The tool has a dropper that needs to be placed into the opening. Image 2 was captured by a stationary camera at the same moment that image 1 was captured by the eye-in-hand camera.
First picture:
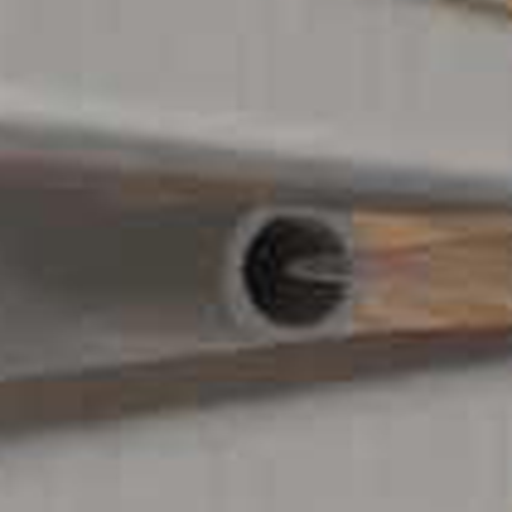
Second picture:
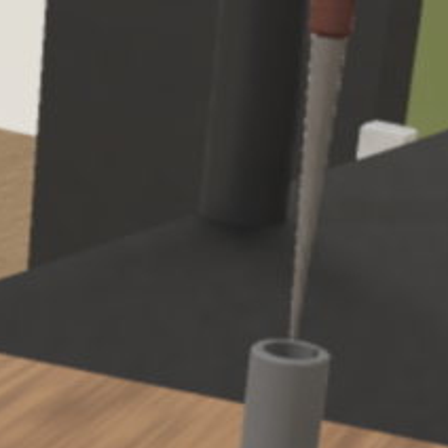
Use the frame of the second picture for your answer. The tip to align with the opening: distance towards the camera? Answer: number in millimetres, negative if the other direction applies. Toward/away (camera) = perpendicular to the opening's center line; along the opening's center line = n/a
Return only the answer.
+1.0
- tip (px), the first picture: (291, 268)
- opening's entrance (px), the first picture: (296, 270)
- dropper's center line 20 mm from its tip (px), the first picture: (386, 268)
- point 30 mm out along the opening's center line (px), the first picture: (449, 270)
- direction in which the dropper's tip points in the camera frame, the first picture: [-0.48, 0.01, 0.87]
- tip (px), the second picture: (292, 341)
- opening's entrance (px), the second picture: (291, 350)
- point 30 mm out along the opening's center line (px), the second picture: (313, 172)
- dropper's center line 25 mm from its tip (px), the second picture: (310, 192)
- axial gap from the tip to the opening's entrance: 1.3 mm
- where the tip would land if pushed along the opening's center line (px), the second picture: (291, 349)
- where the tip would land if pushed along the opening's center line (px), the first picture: (285, 268)

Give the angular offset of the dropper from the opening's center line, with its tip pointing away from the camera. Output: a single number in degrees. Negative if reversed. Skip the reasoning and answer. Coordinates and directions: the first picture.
+1
